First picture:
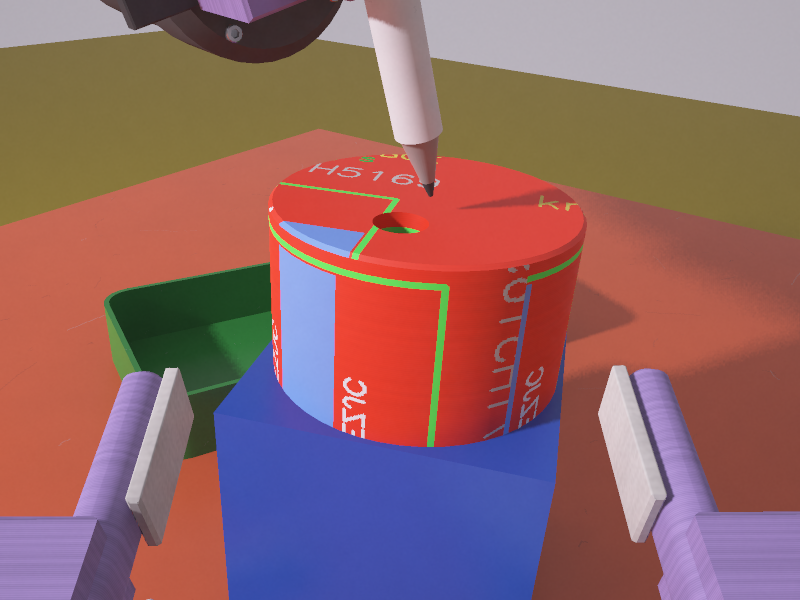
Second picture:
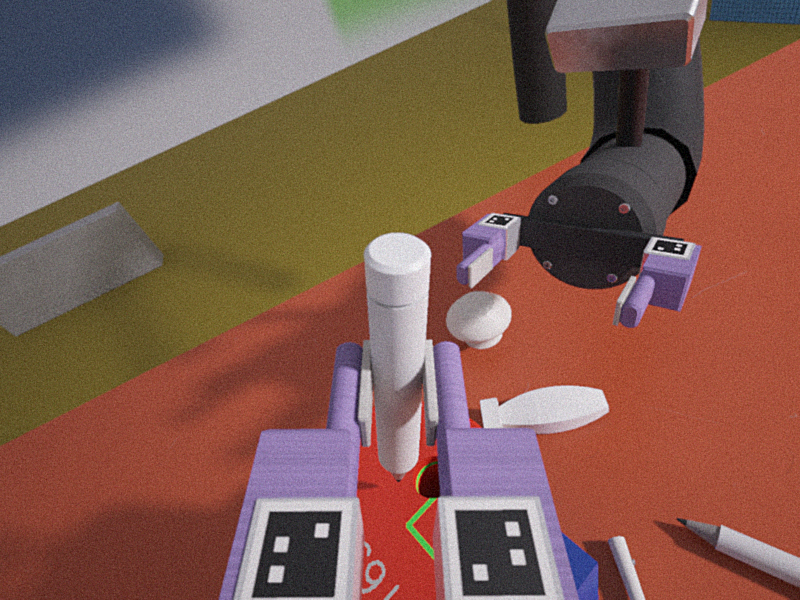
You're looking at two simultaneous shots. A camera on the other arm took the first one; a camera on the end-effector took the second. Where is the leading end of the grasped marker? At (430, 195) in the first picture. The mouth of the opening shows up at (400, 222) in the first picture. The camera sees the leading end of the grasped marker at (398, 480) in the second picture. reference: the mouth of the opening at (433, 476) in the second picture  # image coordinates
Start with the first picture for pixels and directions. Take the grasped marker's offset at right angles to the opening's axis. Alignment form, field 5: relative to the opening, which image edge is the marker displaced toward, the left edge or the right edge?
Right edge

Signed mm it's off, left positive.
-7.5 mm

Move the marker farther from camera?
No

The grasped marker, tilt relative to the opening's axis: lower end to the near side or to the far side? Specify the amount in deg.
far side, 10.8 degrees

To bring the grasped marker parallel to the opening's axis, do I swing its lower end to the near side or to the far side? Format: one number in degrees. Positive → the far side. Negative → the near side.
-10.8

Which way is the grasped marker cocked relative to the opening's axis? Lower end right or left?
right

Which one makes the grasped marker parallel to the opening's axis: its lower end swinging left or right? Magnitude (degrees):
left, 14.0 degrees
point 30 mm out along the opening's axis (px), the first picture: (407, 106)
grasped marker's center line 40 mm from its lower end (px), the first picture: (402, 48)
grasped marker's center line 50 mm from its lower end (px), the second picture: (397, 394)
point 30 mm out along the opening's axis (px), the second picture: (408, 432)
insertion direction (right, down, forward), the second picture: [0.30, 0.70, 0.64]
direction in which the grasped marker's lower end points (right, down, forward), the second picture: [0.00, 0.73, 0.68]
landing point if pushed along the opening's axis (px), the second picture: (402, 486)
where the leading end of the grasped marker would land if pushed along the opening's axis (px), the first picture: (429, 212)
